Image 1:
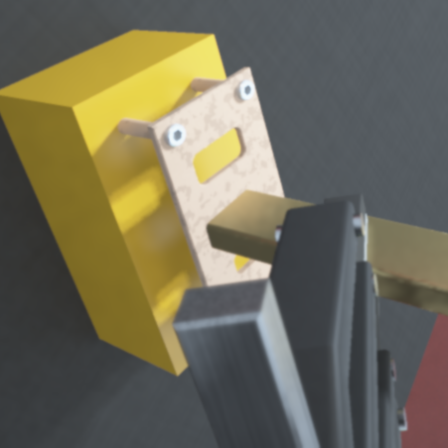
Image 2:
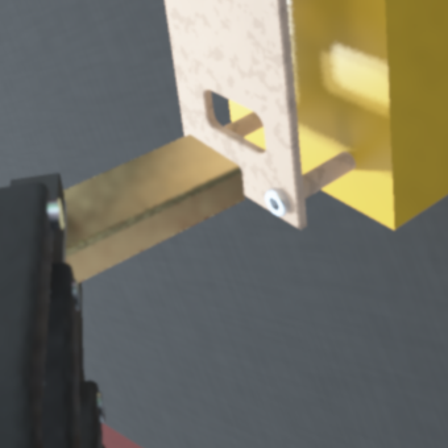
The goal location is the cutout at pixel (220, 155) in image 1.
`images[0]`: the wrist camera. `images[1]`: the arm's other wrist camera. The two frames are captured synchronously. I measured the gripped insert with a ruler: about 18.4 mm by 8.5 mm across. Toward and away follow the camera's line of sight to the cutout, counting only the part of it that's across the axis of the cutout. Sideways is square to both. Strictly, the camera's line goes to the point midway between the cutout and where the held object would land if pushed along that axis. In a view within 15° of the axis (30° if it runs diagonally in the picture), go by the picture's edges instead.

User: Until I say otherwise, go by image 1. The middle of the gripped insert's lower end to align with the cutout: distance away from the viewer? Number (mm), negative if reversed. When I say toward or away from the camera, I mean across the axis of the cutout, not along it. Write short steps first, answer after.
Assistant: Image 1: tip at (231, 218), cutout at (220, 155)
Image 2: tip at (215, 166), cutout at (233, 121)
Let g be the gap along the axis, d the offset away from image 1's camera, and s the offset downward in image 1
s ≈ 16.9 mm
In image 1 it looks 6.7 mm out along the axis: 0.71 g + 0.71 d - 0.04 s = 6.7
In image 2 it looks 6.5 mm across the axis (down is positive): -0.98 d - 0.19 s = 6.5
Solving: g = 20.3 mm, d = -9.9 mm
So: 9.9

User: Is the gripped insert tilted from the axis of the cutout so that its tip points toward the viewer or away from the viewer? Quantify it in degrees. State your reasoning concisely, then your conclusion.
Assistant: If it were straight, the gripped insert would be seen about 47° from end-on
It's seen about 50° from end-on
Its back end leans 50 - 47 = 3° away from the viewer, so its tip points toward the viewer
So: 3° toward
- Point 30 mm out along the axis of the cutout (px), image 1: (293, 170)
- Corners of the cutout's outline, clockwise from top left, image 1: (191, 157), (239, 124), (247, 154), (201, 188)
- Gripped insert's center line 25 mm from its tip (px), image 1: (302, 236)
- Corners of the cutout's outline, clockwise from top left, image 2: (202, 87), (261, 116), (265, 158), (207, 125)
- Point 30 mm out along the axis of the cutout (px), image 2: (131, 174)
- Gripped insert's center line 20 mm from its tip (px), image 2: (134, 204)
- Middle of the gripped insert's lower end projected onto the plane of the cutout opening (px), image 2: (287, 127)
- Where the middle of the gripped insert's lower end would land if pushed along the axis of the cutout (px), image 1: (182, 205)

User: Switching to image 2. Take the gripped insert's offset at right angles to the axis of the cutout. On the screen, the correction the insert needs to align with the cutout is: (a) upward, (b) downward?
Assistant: (a) upward
